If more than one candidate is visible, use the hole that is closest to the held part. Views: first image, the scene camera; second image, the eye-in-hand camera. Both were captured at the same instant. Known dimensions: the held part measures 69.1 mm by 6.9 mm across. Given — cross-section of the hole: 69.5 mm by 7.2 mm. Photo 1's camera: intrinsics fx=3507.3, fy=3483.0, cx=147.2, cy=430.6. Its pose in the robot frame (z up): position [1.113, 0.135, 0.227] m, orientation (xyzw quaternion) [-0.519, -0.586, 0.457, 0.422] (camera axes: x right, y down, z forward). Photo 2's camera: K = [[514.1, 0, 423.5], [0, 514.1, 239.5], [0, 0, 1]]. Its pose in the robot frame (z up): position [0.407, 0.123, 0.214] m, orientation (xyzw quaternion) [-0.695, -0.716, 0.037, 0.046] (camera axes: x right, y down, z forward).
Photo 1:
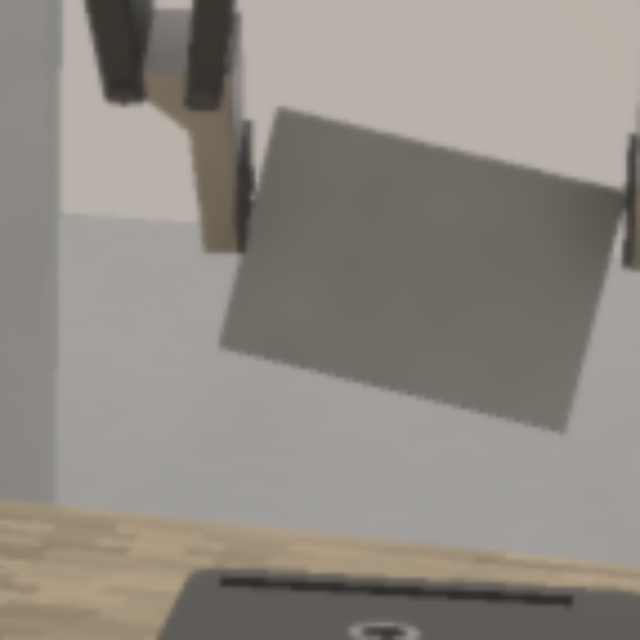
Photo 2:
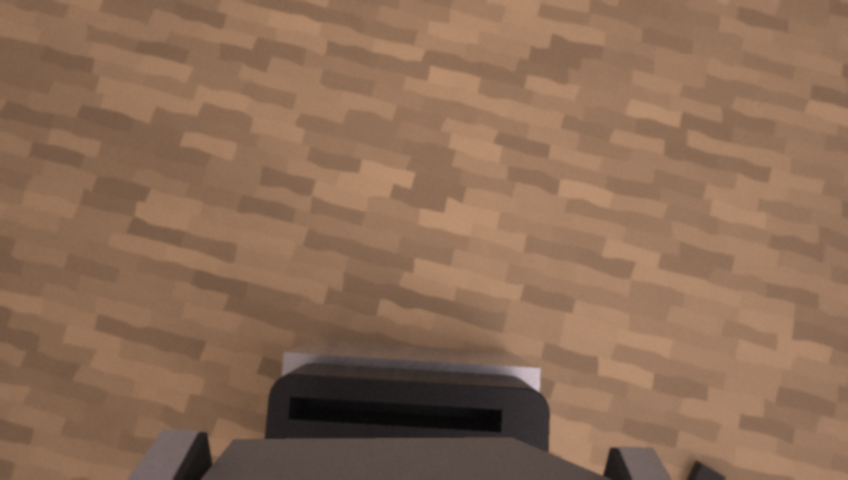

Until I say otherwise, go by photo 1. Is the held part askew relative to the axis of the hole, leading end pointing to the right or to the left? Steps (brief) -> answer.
Leading end at (391, 388)
30 mm back along its center line: (428, 239)
If it were straight, that would be at (396, 237)
The difference has a component of 32.1 px to the right
At about 5.2 px/mm, that's 32.1 / 5.2 = 6.2 mm
Its rear end leans asin(6.2 / 30) = 12° that way, so its leading end points to the left
Final answer: left

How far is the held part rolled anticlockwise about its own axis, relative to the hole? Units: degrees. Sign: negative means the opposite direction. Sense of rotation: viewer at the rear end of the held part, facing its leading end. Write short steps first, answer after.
Across its leading end, its midline runs from (219, 345) to (564, 431)
Matched to the hole, that would run from (219, 345) to (564, 432)
So it's rolled about 1° anticlockwise
Final answer: 1

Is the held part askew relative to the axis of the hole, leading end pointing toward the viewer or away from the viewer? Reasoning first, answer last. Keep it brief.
If it were straight, the held part would be seen about 78° from end-on
It's seen about 83° from end-on
Its rear end leans 83 - 78 = 5° away from the viewer, so its leading end points toward the viewer
Final answer: toward

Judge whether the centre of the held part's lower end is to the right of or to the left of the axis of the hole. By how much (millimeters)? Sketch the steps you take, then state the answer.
Leading end at (391, 388), hole at (395, 591)
Gap along the axis ≈ 41.2 mm
Pushed straight in, it lands at (383, 591)
Its miss has a component of 11.3 px to the left
Scale that way ≈ 5.08 px/mm
Offset = 11.3 / 5.08 = 2.2 mm
Final answer: left, 2.2 mm

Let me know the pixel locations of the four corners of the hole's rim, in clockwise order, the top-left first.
(222, 576), (572, 596), (571, 605), (218, 585)

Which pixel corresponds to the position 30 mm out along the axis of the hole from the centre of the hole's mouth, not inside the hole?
(400, 444)

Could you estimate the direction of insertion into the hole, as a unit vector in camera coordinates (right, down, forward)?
[-0.02, 0.97, 0.23]

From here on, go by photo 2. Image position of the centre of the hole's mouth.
(395, 414)

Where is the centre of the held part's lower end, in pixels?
(379, 452)

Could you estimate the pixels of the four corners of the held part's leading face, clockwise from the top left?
(233, 438), (511, 437), (511, 465), (230, 470)

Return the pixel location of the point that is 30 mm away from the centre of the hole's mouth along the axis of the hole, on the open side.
(391, 439)

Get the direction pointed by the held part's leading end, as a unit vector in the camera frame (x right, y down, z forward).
[-0.22, 0.21, 0.95]

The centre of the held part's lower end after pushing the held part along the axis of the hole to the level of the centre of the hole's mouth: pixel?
(388, 415)

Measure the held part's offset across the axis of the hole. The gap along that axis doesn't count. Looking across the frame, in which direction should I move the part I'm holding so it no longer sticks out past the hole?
To the right.

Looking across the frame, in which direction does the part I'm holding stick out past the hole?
To the left.
